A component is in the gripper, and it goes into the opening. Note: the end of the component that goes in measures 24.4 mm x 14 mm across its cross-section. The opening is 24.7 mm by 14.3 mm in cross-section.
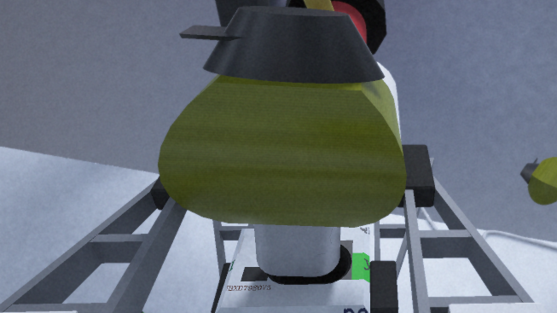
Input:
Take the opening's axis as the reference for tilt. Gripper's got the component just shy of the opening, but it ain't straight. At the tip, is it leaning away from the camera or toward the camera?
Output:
Toward

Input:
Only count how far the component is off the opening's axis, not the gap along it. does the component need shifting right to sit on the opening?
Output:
yes

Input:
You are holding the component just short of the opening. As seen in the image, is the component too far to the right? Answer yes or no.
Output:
No

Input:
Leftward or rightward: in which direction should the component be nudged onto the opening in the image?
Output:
Rightward

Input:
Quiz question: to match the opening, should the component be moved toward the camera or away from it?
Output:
Away from it

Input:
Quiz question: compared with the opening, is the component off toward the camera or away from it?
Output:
Toward it

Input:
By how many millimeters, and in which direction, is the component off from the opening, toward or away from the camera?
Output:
2 mm toward the camera

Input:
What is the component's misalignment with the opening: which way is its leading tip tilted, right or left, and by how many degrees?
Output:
Left, 5 degrees

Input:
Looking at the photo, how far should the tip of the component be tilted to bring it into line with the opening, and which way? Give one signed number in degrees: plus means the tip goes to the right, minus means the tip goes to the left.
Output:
5°

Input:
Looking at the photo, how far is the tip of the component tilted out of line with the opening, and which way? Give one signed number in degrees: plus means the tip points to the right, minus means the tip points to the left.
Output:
-5°
